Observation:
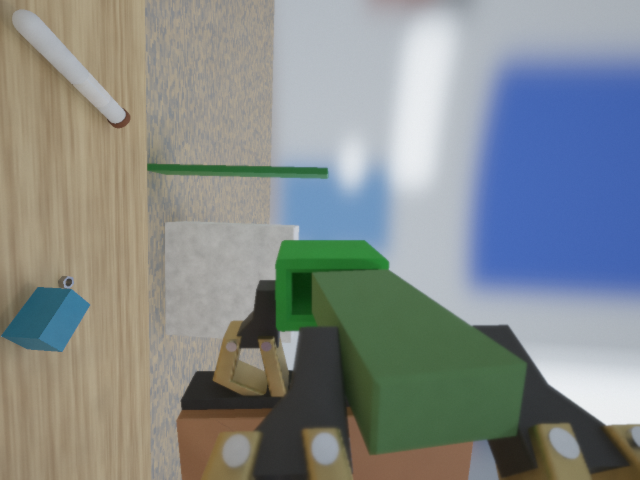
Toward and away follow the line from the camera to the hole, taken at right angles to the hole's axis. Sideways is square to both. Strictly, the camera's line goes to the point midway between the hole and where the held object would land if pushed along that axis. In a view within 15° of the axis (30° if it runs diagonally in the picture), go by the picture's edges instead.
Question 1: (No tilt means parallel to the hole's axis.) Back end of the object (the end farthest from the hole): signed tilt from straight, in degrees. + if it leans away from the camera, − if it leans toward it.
3°

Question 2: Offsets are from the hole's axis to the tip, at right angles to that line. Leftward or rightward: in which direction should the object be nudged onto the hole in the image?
Leftward

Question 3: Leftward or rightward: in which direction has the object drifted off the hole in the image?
Rightward

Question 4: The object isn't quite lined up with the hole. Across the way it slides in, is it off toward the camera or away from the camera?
toward

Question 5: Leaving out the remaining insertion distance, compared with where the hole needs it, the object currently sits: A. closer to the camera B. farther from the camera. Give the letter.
A

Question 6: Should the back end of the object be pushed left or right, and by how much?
Left, 7°
